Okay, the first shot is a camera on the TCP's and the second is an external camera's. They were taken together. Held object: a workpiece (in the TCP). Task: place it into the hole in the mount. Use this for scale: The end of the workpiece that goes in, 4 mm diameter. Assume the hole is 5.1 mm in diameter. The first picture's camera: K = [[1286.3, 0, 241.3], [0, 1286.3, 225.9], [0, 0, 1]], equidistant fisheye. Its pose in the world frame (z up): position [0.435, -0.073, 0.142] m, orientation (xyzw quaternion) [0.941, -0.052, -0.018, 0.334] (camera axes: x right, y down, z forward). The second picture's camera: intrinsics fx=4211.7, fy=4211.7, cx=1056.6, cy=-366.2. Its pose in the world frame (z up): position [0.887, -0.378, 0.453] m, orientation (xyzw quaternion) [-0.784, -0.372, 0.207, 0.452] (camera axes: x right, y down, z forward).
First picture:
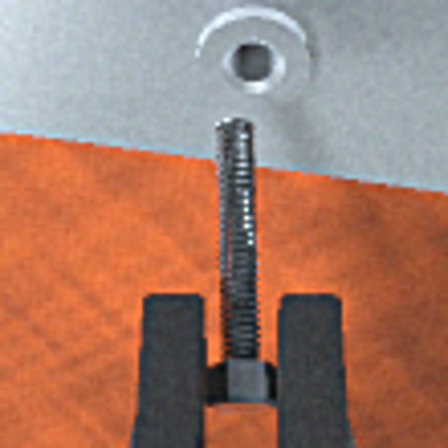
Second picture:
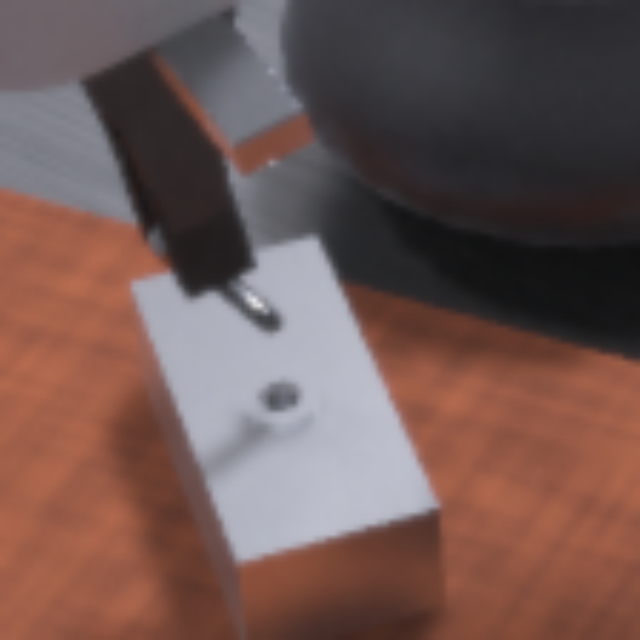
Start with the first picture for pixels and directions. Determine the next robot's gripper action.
Tilt the workpiece's tail end 32° towards the camera, pivoting on its tip. Move the workpiece 1.9 mm right and 0.9 mm away from the camera. Then guide it straight in.
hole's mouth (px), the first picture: [253, 66]
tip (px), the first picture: [235, 125]
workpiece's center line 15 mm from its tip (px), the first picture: [238, 266]
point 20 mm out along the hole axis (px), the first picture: [254, 176]
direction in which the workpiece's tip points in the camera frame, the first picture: [-0.02, -0.95, 0.32]
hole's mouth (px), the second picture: [280, 395]
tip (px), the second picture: [274, 323]
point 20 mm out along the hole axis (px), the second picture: [269, 294]
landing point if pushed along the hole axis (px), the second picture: [280, 387]
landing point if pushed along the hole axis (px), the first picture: [235, 60]
